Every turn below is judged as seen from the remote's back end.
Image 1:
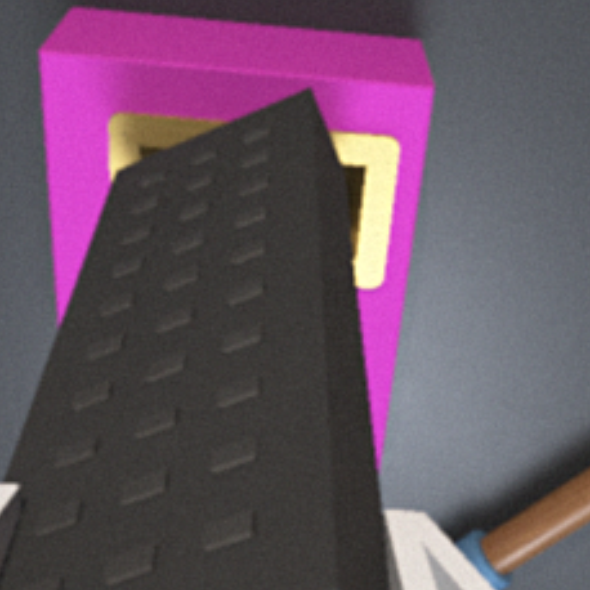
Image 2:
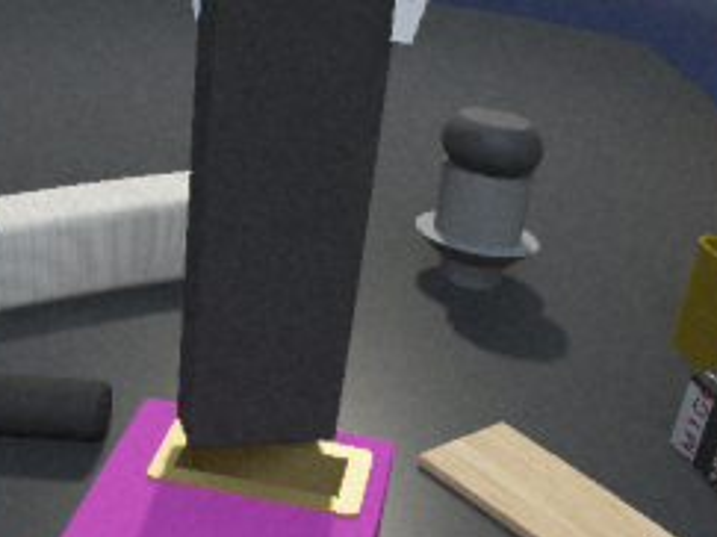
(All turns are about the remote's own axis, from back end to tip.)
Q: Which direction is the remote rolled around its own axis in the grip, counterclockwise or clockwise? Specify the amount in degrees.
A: counterclockwise, 27°
